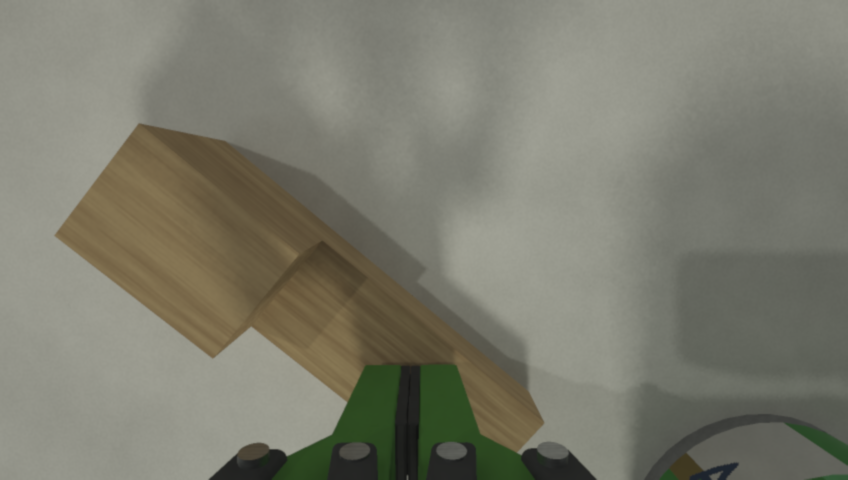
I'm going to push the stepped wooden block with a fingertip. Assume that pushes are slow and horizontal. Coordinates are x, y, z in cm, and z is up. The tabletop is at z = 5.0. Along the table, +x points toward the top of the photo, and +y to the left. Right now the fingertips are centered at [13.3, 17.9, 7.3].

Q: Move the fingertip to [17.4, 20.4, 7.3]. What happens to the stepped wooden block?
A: It slides, and turns counterclockwise by about 5° (seen from above).

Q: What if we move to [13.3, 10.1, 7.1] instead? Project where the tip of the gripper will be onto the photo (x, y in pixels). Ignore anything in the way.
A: [727, 388]
